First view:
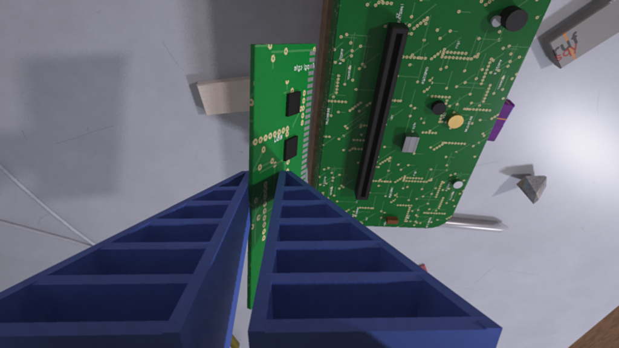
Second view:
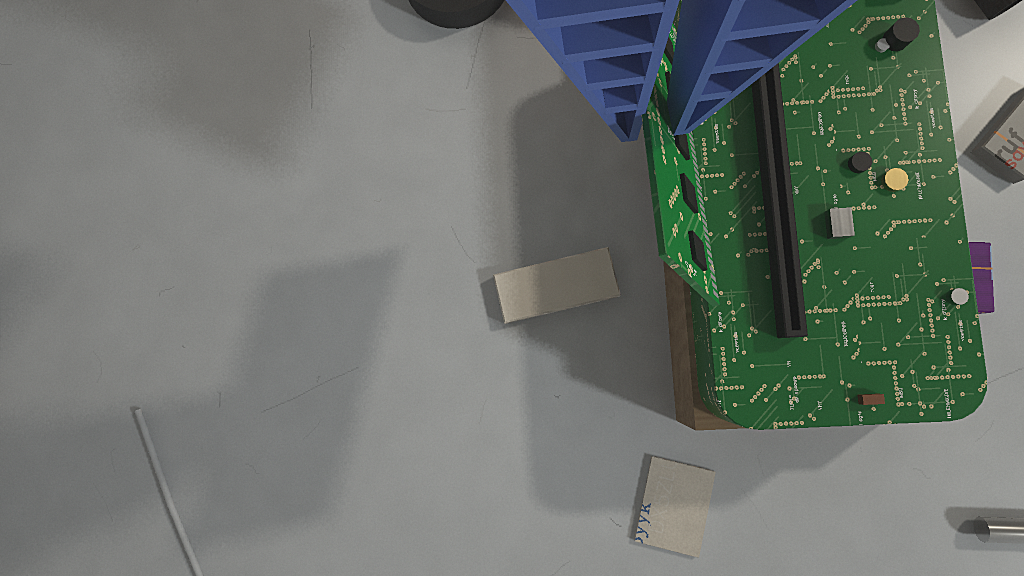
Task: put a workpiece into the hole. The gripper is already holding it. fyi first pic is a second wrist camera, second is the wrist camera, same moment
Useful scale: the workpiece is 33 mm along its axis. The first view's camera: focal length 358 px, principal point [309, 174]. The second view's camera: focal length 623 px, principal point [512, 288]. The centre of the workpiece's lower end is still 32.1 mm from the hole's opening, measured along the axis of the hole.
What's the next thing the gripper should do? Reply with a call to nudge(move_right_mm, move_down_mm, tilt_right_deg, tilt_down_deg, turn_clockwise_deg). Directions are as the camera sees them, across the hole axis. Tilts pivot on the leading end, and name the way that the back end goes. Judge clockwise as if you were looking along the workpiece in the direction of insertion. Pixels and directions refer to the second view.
nudge(33.0, 1.6, 30, 13, 4)
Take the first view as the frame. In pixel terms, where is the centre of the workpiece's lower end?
[304, 163]
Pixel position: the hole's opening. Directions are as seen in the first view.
[378, 128]
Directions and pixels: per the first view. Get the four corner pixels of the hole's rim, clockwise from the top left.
[396, 37], [402, 37], [365, 195], [360, 195]
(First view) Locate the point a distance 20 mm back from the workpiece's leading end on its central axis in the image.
[275, 182]
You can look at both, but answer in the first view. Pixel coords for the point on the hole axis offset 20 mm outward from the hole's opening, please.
[386, 155]
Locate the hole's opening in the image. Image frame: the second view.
[781, 192]
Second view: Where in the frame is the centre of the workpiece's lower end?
[692, 154]
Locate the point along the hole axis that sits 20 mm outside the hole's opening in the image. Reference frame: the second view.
[809, 172]
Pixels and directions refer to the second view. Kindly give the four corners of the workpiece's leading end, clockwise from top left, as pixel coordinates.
[671, 36], [676, 34], [718, 297], [711, 299]
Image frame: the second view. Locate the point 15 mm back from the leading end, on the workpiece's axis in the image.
[671, 123]
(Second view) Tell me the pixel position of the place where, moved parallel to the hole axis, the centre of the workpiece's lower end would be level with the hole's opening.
[668, 189]
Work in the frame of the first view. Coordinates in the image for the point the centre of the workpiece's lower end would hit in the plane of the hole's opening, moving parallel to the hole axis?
[303, 118]
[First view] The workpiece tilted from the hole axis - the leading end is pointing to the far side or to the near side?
Far side
